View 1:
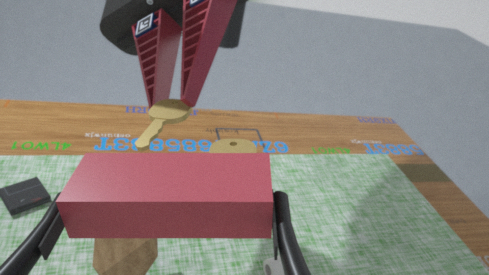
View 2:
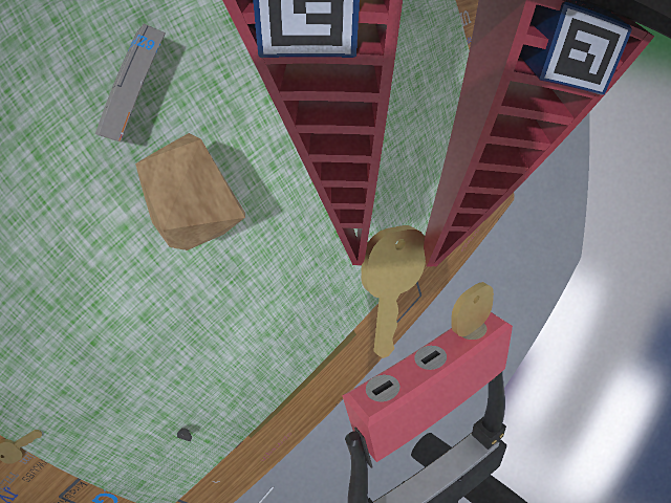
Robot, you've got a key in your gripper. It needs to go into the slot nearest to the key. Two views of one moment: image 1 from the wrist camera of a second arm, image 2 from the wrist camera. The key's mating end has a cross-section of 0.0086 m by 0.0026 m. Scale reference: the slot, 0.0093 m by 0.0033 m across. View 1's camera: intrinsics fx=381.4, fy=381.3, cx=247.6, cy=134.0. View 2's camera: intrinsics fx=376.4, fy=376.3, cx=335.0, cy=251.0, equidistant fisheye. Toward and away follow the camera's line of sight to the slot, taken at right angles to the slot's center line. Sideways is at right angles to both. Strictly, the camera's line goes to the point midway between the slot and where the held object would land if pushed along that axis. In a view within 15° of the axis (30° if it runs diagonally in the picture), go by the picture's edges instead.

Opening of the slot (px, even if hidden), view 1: [123, 169]
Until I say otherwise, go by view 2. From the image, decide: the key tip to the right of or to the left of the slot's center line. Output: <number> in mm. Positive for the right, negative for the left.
3
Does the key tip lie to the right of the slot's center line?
Yes
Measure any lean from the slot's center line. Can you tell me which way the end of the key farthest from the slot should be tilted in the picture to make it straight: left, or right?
Left
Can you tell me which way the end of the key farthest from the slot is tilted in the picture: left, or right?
Right
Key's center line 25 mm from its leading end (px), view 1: [159, 124]
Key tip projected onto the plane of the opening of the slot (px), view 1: [131, 170]
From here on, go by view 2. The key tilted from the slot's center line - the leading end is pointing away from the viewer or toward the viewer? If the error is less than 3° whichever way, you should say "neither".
Toward
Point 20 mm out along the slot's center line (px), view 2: [377, 357]
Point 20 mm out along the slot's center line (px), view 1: [134, 146]
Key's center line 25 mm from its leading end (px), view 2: [390, 303]
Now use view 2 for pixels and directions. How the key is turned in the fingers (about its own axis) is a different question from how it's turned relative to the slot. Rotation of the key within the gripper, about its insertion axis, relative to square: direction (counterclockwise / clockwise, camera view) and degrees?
counterclockwise, 27°
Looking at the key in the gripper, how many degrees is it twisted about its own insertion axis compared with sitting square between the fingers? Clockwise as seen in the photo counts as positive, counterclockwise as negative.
-27°
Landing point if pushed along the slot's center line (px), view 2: [388, 383]
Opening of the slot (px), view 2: [382, 387]
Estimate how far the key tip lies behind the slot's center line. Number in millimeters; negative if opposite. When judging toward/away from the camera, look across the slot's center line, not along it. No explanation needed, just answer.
2
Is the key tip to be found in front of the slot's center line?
No
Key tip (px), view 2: [384, 355]
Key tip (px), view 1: [139, 149]
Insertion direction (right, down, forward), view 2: [0.18, 0.84, 0.51]
